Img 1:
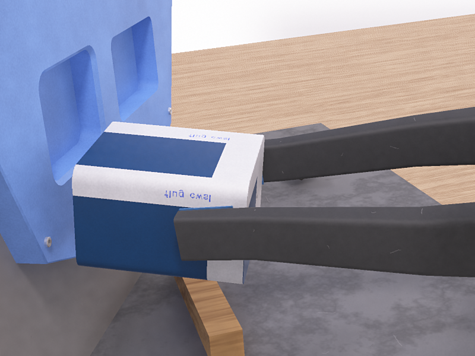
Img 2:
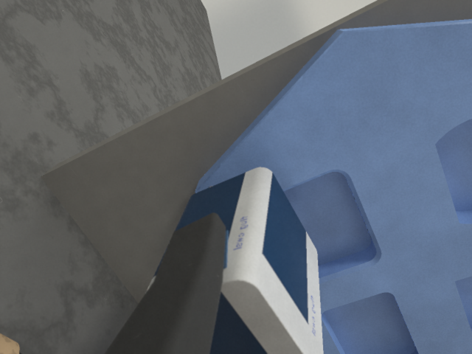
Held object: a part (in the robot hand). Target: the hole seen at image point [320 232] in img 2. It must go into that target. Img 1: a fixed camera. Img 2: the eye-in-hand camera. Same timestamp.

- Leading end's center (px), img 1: [97, 190]
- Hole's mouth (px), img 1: [76, 112]
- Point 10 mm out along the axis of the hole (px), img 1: [97, 112]
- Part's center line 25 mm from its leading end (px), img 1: [156, 196]
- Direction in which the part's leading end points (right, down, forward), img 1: [-0.99, -0.10, 0.11]
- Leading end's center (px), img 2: [253, 228]
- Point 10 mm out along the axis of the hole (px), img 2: [323, 243]
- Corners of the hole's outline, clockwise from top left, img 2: [257, 203], [342, 169], [380, 260], [302, 286]
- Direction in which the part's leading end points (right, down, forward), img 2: [0.15, -0.50, 0.85]
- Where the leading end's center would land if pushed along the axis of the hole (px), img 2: [254, 211]
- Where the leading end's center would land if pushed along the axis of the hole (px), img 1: [61, 190]
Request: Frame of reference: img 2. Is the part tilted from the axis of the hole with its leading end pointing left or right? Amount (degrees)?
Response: 5.7 degrees right
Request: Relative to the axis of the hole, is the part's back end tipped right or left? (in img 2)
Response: Left
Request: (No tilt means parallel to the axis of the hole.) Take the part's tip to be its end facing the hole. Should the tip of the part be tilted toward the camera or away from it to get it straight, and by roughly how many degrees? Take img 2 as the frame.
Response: Away from the camera, 4.9°
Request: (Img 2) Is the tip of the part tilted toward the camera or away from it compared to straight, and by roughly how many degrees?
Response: Toward the camera, 4.9°
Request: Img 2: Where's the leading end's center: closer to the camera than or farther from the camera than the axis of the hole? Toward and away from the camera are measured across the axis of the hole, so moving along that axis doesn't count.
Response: Closer
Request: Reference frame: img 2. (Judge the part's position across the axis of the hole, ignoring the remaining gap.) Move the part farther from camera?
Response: Yes
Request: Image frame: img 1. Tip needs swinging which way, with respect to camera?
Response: Away from the camera.
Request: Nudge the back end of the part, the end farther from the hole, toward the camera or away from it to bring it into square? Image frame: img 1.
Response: Toward the camera
